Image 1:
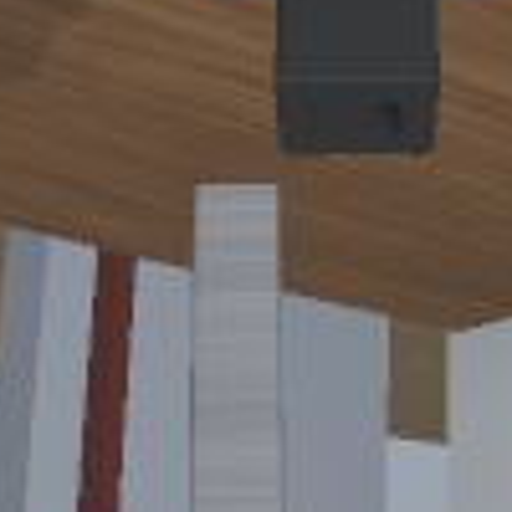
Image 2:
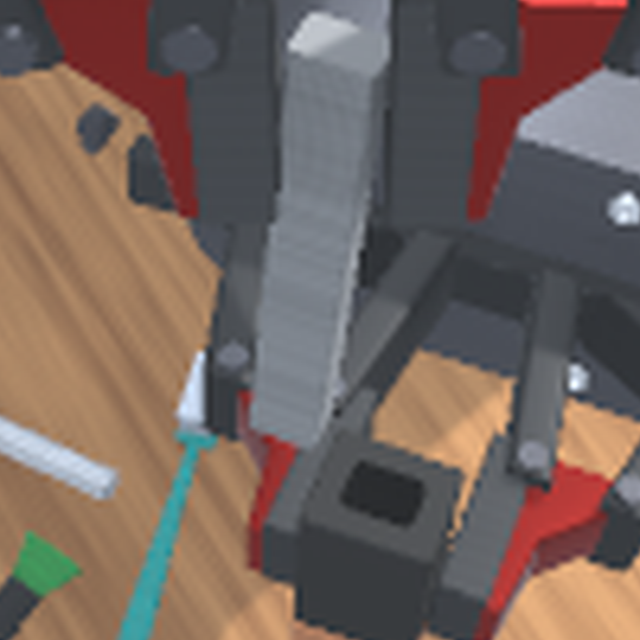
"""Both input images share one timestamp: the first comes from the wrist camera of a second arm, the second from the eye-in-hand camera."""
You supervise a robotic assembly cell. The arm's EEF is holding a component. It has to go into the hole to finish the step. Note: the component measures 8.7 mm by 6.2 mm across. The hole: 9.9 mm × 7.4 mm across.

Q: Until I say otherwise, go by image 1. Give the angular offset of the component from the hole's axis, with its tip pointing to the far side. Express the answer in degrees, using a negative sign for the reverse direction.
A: 2
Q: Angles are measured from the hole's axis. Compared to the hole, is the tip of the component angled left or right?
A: Left.
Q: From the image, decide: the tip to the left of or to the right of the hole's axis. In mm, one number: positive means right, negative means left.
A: -13
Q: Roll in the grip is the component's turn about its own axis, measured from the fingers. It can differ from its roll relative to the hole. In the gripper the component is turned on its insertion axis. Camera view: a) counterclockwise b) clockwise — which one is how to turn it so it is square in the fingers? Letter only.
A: a
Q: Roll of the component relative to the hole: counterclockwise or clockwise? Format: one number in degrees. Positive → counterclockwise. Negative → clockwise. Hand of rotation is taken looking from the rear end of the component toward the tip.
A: -1
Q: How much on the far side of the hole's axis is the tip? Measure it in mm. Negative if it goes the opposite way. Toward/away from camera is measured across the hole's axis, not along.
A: 1
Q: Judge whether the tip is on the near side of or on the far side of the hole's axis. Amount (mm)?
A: 1 mm to the far side
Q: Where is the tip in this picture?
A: (237, 199)
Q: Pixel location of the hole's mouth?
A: (357, 120)
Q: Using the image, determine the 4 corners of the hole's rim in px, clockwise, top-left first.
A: (310, 101), (403, 101), (401, 138), (312, 138)
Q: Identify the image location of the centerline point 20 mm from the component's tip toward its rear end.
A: (237, 373)
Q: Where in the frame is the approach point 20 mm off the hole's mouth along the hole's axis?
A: (357, 285)
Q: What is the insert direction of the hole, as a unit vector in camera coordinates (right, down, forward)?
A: [0.00, -0.89, 0.45]
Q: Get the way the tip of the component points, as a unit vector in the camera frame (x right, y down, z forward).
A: [-0.05, -0.87, 0.49]
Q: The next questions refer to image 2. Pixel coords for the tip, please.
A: (289, 420)
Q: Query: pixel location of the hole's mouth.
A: (383, 493)
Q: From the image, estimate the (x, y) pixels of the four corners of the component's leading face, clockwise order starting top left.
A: (266, 389), (332, 414), (313, 452), (246, 426)
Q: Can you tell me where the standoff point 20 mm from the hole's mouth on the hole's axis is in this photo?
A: (397, 401)
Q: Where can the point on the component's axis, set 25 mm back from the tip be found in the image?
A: (308, 285)
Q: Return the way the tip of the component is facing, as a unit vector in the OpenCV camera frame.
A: [-0.10, 0.49, 0.86]
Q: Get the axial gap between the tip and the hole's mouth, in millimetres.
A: 10
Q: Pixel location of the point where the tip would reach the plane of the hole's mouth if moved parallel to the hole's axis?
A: (288, 464)
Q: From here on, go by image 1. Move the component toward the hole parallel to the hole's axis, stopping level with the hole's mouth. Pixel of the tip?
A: (241, 122)
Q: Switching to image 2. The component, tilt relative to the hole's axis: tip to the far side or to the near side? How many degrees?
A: 1° to the near side
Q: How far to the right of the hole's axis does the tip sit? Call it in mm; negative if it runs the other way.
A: -12
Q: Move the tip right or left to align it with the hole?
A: Right
